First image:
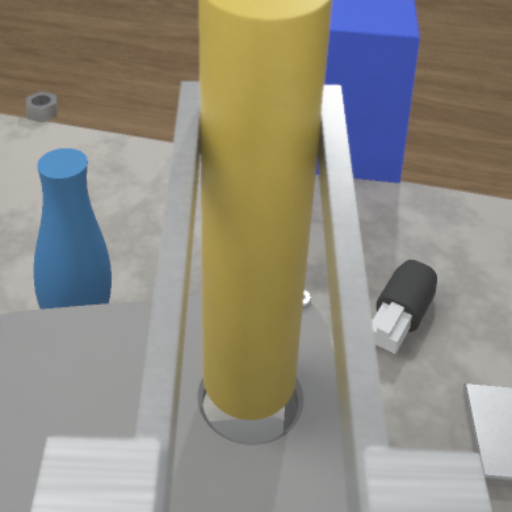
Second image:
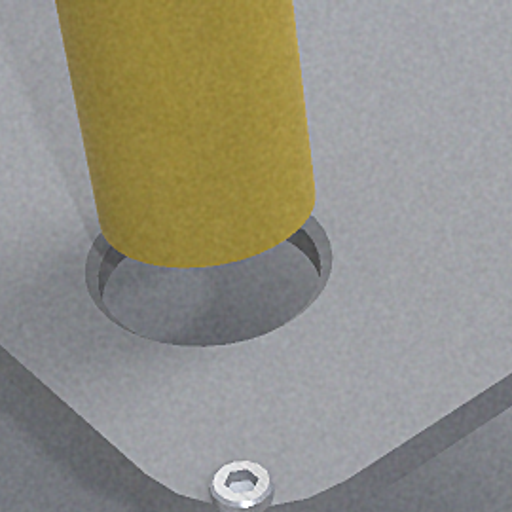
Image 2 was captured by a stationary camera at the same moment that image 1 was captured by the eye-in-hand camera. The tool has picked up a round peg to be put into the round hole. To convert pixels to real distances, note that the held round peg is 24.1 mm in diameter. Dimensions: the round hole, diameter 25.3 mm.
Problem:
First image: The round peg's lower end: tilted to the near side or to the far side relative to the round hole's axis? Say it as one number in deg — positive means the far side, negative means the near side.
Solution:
7

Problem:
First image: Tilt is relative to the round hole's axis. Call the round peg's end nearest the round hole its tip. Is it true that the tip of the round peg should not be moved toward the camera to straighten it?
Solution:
No
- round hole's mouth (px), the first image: (250, 395)
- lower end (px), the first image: (249, 374)
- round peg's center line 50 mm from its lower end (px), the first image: (254, 245)
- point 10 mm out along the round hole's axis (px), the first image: (251, 369)
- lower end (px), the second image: (207, 205)
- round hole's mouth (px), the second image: (208, 262)
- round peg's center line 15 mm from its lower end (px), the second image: (188, 85)
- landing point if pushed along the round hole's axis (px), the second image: (212, 260)
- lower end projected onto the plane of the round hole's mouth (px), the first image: (248, 395)
